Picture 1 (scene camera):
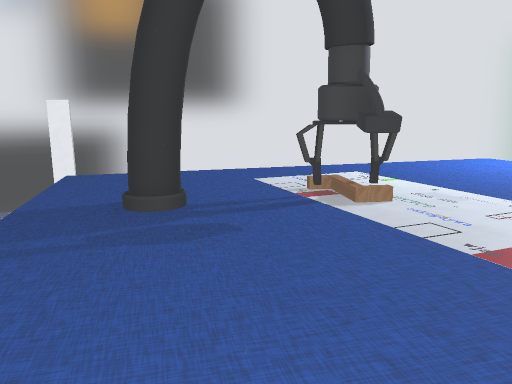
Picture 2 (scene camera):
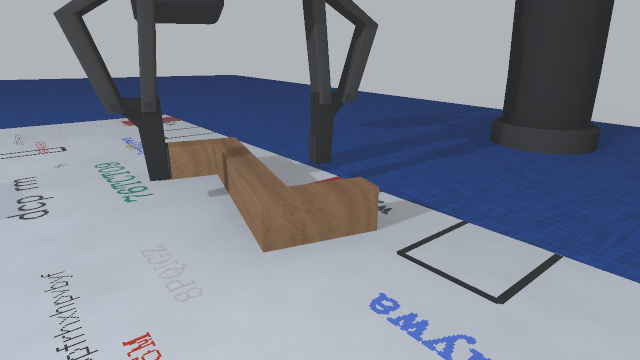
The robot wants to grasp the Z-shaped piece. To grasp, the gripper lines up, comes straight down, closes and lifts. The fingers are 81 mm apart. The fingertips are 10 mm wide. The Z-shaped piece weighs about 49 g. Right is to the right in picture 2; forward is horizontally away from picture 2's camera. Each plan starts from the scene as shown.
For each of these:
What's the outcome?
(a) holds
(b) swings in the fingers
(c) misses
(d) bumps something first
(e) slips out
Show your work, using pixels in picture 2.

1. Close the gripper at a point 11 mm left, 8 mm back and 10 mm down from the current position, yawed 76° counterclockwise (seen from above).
Open fingertips: [231, 169] and [216, 218]
Their height above the table: 7 mm
Way in: a finger hits the Z-shaped piece at [222, 147].
Answer: d

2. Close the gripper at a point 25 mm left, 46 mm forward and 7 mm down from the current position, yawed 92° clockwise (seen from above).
Open fingertips: [217, 147] and [230, 176]
Their height above the table: 10 mm
Way in: a finger hits the Z-shaped piece at [237, 156].
Answer: d

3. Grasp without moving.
Open fingertips: [171, 176] and [311, 162]
Their height above the table: 17 mm
Way in: clear.
The fingers overlap it by 5 mm from their tips.
Width at the pads: 16 mm
Once gripped, the pads press on it head-on.
Weight: about 49 g
Center of mass: [245, 179], 1 mm horizontally from the middle of where it's gripped
The pads can hold that.
Answer: a

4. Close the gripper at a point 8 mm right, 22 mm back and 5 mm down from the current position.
Open fingertips: [172, 200] and [324, 181]
Their height above the table: 12 mm
Way in: clear.
The fingers overlap it by 10 mm from their tips.
Width at the pads: 16 mm
Once gripped, the pads press on it head-on.
Weight: about 49 g
Center of mass: [245, 179], 22 mm horizontally from the middle of where it's gripped
The pads can hold that.
Answer: a

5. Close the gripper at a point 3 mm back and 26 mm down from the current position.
Open fingertips: [174, 223] and [311, 203]
Their height above the table: -9 mm
Way in: a finger hits the table at [309, 187].
Answer: d
